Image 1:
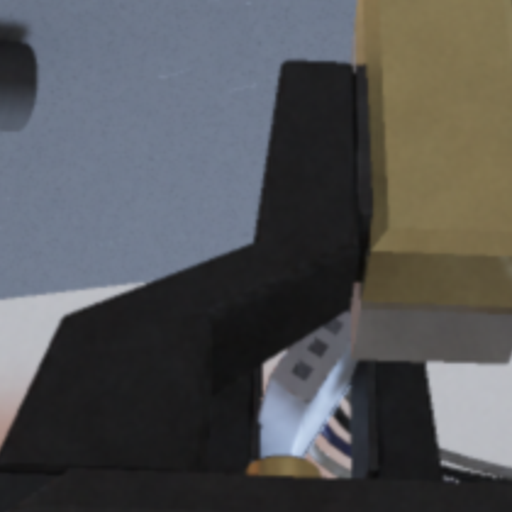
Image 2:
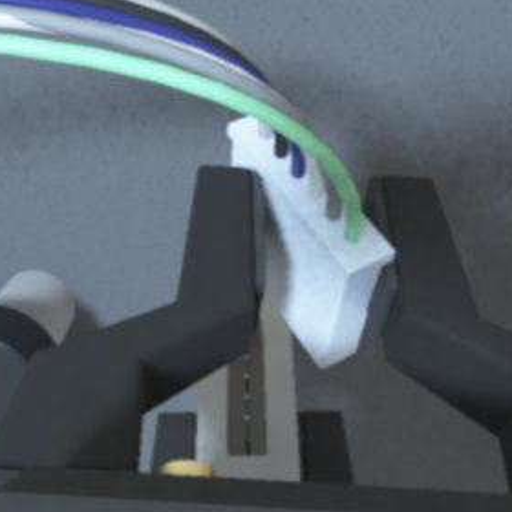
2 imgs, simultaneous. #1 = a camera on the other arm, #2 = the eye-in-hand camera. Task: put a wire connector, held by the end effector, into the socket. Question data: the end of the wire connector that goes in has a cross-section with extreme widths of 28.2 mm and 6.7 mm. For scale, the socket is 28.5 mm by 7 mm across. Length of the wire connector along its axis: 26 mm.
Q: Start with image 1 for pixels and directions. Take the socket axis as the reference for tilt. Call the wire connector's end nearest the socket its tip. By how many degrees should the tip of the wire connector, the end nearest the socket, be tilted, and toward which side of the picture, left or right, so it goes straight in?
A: 4.9° to the left
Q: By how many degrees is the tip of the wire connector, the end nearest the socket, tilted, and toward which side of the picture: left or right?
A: 4.9° to the right
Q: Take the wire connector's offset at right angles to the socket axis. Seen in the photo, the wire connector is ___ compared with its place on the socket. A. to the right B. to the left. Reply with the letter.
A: B
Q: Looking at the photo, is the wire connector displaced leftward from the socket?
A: Yes
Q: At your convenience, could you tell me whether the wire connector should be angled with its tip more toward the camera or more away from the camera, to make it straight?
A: Toward
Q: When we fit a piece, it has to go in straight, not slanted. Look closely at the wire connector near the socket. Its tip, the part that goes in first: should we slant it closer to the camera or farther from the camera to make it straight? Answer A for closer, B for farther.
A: A
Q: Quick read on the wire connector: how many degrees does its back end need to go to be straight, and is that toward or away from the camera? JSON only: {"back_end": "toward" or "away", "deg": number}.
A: {"back_end": "away", "deg": 4.7}
